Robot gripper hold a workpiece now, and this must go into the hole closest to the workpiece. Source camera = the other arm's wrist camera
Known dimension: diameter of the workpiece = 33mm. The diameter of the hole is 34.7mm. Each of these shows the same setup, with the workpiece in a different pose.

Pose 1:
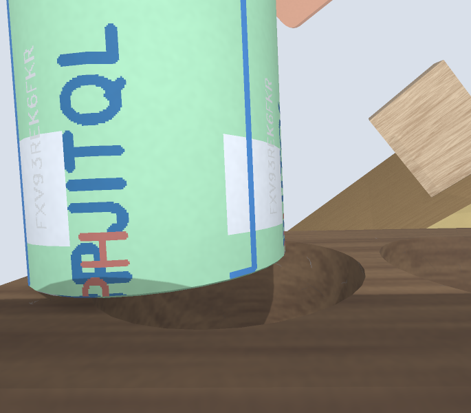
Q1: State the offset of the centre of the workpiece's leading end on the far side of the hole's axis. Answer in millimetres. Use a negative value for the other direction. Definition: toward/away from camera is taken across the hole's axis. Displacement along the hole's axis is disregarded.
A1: 5
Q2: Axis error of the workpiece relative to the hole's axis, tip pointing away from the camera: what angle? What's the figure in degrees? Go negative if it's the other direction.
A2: -2
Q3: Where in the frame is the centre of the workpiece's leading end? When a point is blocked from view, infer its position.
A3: (176,257)
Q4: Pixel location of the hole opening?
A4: (237,264)
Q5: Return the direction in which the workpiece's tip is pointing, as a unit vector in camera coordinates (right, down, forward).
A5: [0.04, 1.00, 0.04]

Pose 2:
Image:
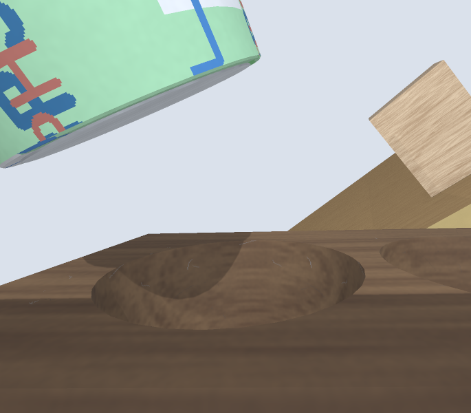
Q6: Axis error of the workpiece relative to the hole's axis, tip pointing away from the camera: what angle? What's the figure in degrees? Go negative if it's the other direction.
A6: 16
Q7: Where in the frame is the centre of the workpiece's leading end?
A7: (148,110)
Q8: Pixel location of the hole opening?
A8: (237,264)
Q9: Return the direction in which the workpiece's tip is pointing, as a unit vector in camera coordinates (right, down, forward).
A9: [0.37, 0.83, 0.43]

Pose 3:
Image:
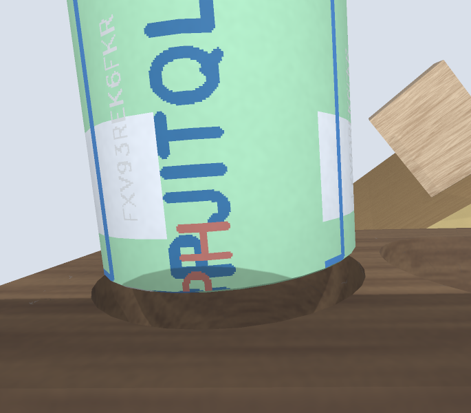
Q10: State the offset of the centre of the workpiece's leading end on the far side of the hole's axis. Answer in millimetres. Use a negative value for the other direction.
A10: 1
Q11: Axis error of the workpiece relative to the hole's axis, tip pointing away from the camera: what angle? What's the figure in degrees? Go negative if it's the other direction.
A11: 1
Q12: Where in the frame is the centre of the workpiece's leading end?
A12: (237,245)
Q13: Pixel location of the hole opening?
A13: (237,264)
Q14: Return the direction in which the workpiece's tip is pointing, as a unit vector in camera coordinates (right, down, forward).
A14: [0.07, 0.99, 0.10]

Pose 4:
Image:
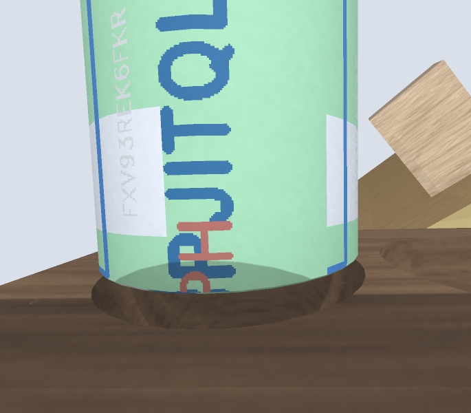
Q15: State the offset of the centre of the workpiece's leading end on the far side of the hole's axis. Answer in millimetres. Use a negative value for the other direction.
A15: 0
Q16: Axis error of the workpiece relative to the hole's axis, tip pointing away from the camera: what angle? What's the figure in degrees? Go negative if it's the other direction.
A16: 0
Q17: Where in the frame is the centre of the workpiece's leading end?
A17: (237,249)
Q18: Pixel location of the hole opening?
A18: (237,264)
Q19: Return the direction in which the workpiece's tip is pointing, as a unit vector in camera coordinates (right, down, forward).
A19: [0.02, 1.00, 0.07]

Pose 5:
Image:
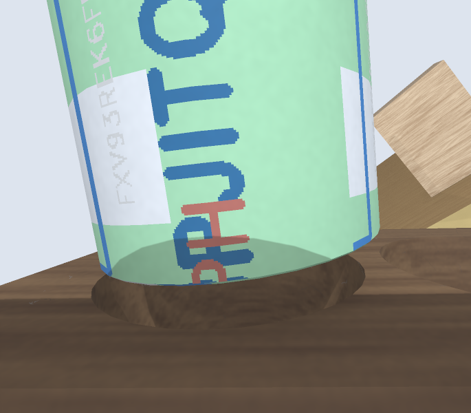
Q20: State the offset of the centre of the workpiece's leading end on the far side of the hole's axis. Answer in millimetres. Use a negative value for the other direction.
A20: -3
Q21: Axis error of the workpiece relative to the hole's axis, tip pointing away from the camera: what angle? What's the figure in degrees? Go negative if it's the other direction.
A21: 3
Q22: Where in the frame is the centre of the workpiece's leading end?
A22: (247,233)
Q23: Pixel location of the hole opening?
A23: (237,264)
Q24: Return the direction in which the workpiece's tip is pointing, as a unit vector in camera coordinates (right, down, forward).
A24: [0.11, 0.99, 0.13]

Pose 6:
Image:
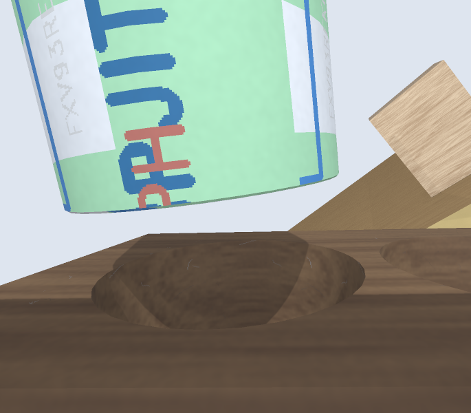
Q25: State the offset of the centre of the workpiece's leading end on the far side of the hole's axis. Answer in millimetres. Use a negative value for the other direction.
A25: 0
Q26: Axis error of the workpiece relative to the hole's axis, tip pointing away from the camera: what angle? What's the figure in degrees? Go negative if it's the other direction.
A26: 5
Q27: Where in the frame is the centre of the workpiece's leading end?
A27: (216,188)
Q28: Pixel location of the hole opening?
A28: (237,264)
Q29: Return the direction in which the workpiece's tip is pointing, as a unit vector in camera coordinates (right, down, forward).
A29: [0.12, 0.98, 0.17]

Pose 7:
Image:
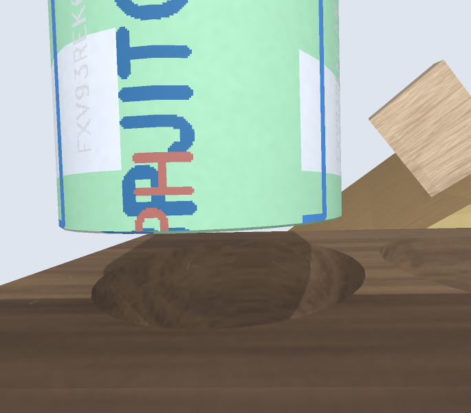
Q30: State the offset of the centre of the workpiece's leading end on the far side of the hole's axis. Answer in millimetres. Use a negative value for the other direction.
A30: -1
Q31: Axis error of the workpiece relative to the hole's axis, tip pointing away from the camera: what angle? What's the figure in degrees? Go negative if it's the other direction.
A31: -2
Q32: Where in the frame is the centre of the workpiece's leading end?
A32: (216,218)
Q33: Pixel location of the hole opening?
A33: (237,264)
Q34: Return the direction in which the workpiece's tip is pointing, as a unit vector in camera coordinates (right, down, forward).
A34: [0.02, 1.00, 0.03]
